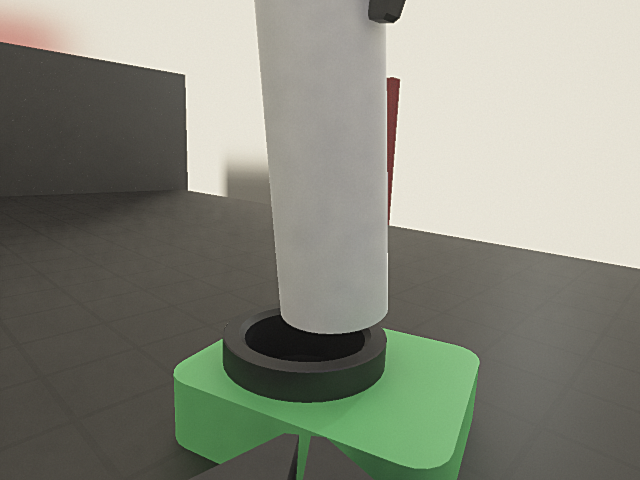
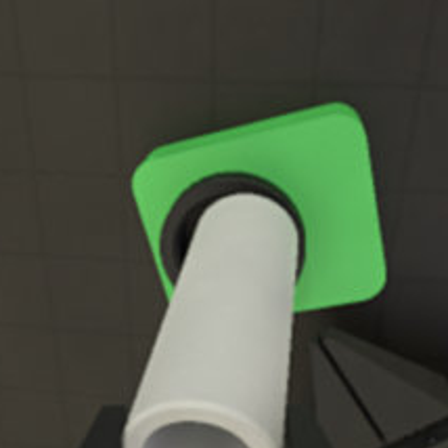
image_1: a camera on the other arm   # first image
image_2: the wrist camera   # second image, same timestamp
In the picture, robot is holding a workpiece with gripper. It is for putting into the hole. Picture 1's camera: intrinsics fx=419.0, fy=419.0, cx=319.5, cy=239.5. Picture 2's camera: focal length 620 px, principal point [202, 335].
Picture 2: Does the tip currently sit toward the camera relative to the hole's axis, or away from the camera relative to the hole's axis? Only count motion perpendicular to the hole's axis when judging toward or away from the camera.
toward
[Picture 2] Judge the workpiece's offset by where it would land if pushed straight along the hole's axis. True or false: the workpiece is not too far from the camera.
True
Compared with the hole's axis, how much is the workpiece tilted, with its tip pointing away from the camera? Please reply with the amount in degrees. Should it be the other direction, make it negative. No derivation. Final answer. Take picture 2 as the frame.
-7
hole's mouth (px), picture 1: [305, 330]
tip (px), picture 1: [334, 307]
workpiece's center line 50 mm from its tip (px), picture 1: [327, 165]
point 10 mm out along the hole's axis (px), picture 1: [306, 303]
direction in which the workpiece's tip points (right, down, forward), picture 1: [0.05, 0.96, 0.28]
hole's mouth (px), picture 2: [231, 252]
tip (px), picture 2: [246, 242]
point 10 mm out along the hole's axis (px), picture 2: [228, 262]
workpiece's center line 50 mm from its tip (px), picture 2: [229, 319]
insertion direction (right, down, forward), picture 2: [0.15, -0.49, 0.86]
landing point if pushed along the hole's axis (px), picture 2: [248, 234]
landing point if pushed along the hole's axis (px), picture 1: [332, 329]
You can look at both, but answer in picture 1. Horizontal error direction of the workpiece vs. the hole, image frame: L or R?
R
